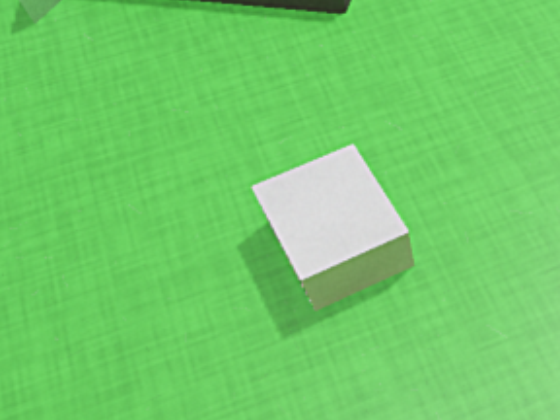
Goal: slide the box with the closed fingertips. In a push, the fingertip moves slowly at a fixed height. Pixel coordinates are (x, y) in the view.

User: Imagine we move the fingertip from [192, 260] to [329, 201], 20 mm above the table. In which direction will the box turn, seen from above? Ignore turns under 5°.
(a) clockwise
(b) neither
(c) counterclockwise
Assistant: a
